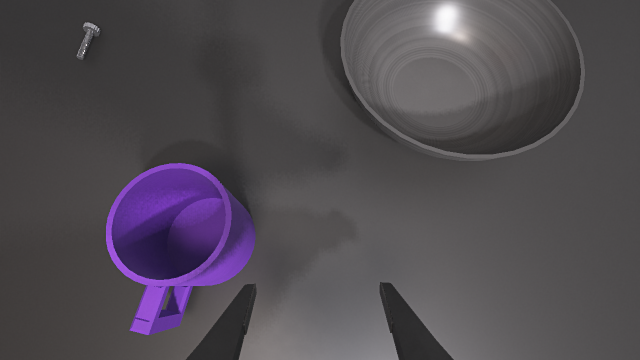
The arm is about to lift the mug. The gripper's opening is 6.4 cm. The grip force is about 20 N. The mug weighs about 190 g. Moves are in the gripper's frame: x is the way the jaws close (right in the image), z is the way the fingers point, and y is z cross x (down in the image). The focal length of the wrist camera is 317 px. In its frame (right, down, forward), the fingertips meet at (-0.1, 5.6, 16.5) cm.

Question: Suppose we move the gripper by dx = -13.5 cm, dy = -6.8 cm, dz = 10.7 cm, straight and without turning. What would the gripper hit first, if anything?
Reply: The mug

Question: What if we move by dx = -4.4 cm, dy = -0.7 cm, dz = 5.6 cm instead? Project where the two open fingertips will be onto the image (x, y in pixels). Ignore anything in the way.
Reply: (204, 223) and (299, 223)

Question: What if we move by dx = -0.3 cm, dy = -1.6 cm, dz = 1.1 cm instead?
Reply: (252, 250) and (372, 249)

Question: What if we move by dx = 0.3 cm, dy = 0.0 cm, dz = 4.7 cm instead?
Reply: (273, 239) and (371, 238)

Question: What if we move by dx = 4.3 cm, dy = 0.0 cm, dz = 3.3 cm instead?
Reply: (336, 250) and (439, 249)

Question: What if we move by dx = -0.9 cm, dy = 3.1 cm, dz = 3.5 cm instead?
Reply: (255, 288) and (352, 287)

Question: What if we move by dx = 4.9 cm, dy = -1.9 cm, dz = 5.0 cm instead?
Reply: (344, 210) and (443, 209)

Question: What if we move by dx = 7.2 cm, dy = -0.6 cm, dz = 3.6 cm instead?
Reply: (382, 238) and (485, 237)

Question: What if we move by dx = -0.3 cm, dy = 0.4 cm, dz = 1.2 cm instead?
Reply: (254, 278) and (368, 276)
